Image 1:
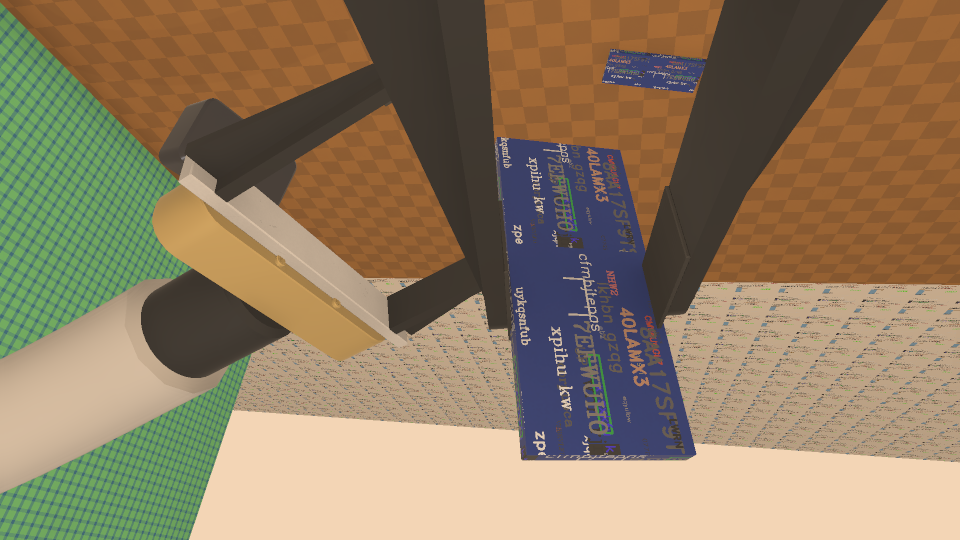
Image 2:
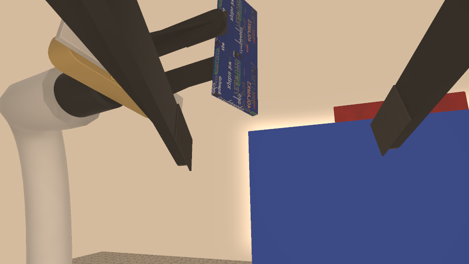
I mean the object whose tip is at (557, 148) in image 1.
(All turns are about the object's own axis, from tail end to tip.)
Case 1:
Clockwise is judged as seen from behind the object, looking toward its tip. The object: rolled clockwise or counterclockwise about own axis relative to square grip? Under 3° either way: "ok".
clockwise

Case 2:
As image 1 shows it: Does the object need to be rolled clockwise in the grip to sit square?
no
